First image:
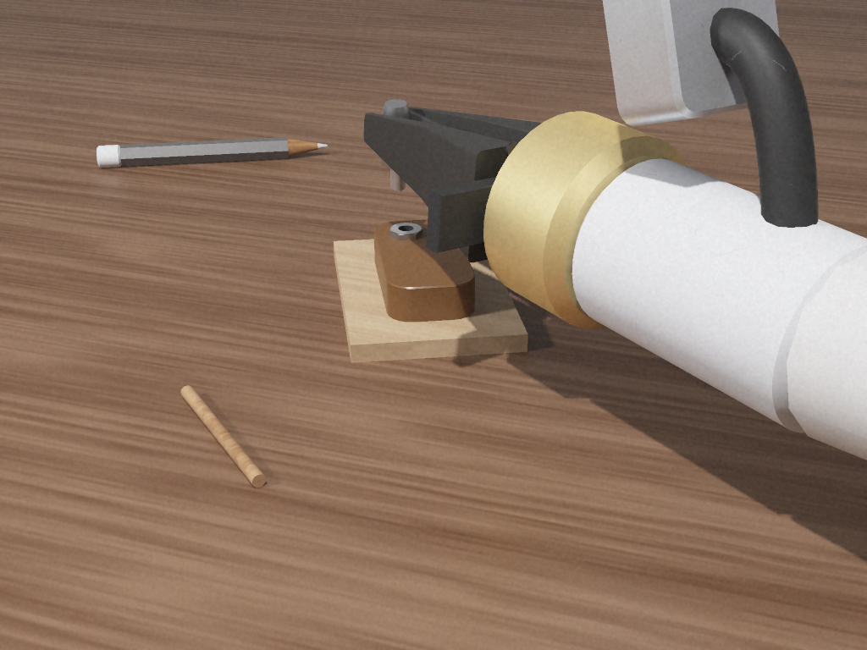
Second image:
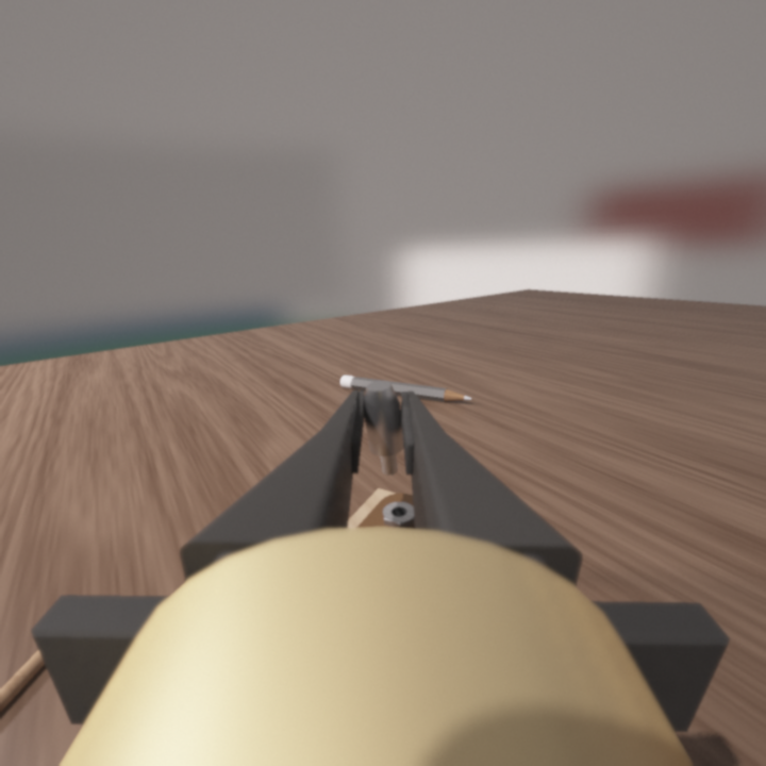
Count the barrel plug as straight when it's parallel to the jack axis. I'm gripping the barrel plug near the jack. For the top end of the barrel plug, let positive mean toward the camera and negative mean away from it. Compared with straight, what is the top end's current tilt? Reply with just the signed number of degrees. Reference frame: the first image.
7
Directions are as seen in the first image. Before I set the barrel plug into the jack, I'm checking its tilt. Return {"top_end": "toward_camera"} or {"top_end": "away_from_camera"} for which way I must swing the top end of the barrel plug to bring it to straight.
{"top_end": "away_from_camera"}
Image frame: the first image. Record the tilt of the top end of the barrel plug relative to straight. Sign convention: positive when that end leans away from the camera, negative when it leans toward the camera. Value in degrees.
-7°
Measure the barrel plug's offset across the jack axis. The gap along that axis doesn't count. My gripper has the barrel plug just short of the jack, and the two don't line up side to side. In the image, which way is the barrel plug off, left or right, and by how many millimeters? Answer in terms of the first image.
Left, 2.7 mm
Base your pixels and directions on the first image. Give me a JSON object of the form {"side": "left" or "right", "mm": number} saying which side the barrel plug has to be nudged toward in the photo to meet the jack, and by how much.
{"side": "right", "mm": 2.7}
